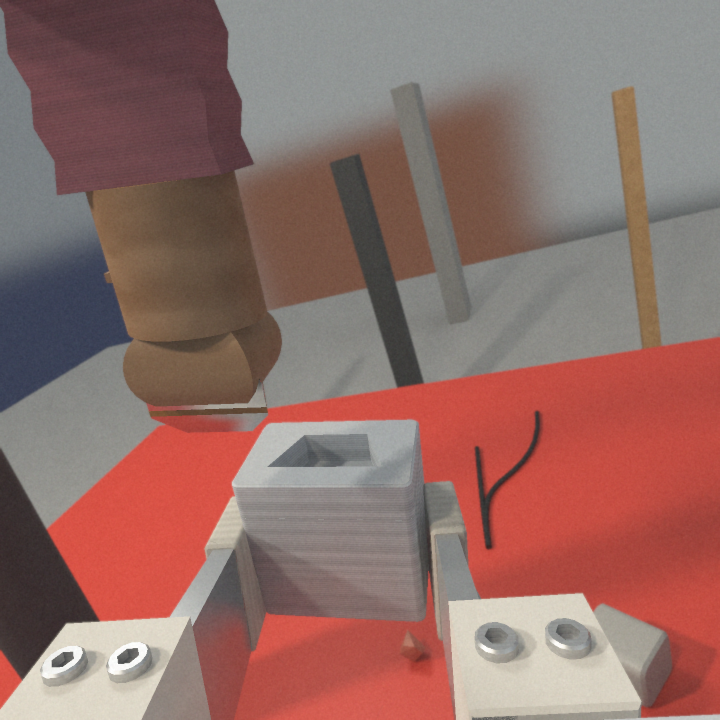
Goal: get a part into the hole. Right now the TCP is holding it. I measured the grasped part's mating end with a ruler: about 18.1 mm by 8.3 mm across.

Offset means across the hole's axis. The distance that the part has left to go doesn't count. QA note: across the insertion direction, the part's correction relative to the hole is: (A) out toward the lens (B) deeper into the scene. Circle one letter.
B

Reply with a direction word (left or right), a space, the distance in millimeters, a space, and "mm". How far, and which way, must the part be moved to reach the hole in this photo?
right 15.8 mm
